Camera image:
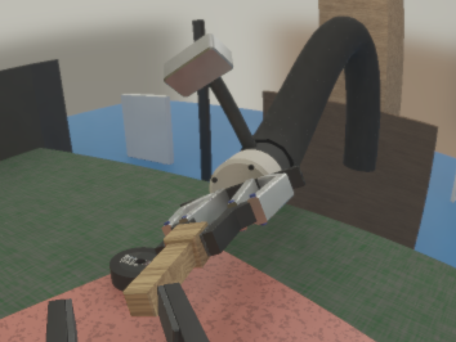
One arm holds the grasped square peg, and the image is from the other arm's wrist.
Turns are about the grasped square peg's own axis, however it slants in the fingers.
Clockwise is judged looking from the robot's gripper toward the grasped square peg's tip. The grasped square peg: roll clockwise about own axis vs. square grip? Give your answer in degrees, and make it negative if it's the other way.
-10.9

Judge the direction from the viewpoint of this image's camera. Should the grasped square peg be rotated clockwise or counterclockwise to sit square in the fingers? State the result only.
counterclockwise

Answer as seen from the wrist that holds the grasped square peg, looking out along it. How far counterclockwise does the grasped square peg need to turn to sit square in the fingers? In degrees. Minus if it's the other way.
-10.9

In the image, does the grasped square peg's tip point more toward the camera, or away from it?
toward
